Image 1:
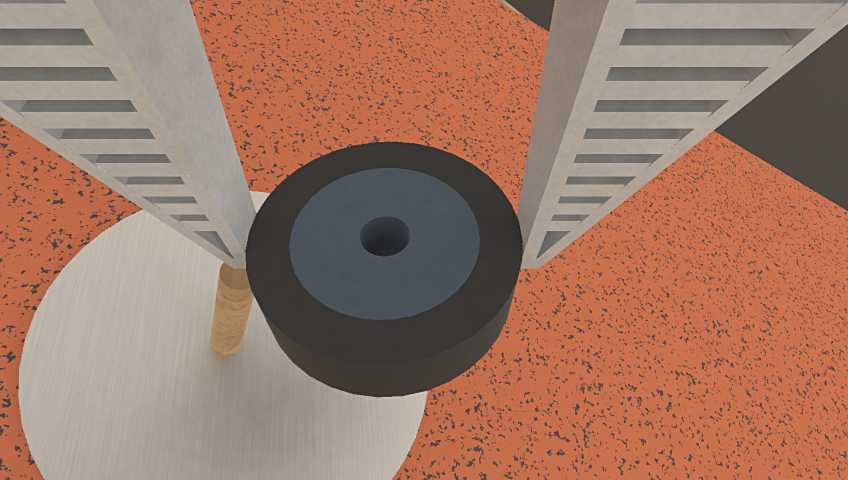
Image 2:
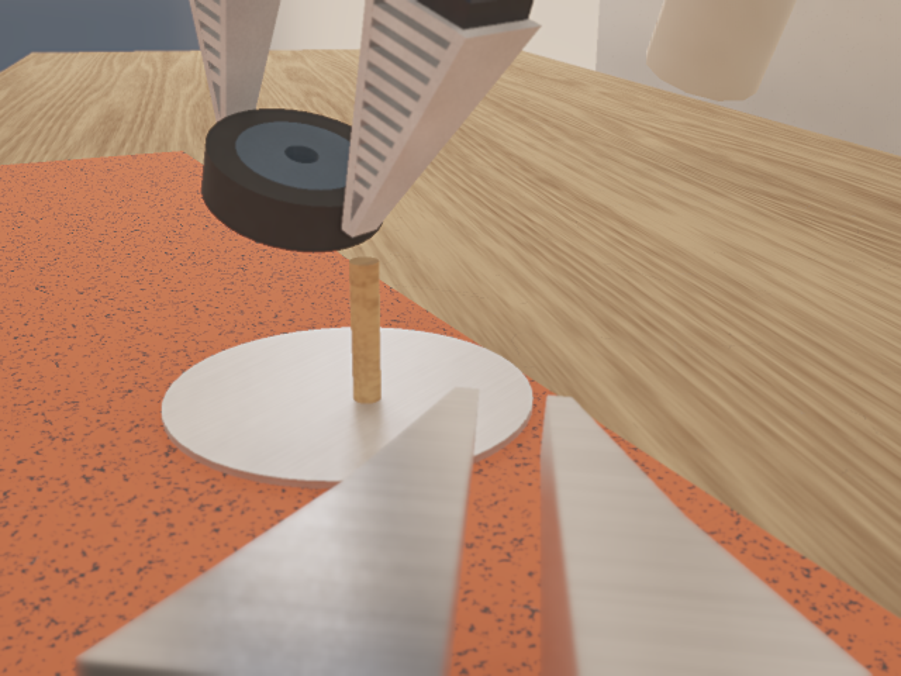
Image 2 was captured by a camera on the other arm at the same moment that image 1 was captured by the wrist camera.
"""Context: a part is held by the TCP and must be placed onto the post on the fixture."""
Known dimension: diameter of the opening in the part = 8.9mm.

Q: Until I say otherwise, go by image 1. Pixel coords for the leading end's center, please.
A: [389, 279]

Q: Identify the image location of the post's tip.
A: [239, 272]

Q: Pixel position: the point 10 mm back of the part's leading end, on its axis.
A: [386, 249]

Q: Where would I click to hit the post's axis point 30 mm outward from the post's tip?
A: [257, 183]

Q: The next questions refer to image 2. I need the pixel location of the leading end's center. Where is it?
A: [294, 201]

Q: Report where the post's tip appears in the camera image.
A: [364, 261]

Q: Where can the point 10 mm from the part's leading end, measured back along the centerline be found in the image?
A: [299, 168]

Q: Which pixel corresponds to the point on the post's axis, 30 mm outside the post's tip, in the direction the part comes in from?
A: [361, 140]

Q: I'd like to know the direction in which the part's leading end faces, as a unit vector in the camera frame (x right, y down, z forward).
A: [-0.24, 0.76, 0.60]

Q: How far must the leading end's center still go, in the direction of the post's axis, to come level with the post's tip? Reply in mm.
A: 10.6 mm

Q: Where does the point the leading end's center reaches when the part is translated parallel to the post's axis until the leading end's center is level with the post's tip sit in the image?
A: [296, 239]

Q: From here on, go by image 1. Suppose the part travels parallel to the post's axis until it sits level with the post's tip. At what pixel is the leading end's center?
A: [373, 301]

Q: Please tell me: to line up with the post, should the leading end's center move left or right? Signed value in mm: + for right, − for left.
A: -27.2

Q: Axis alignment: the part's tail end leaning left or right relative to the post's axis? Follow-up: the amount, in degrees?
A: left, 22°

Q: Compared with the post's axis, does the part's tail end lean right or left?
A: left

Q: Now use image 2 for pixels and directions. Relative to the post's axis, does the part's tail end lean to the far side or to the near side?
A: near side

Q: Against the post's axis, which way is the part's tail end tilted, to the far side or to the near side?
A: near side

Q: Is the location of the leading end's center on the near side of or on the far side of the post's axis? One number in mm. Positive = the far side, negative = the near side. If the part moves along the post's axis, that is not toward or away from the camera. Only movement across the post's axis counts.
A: +21.8
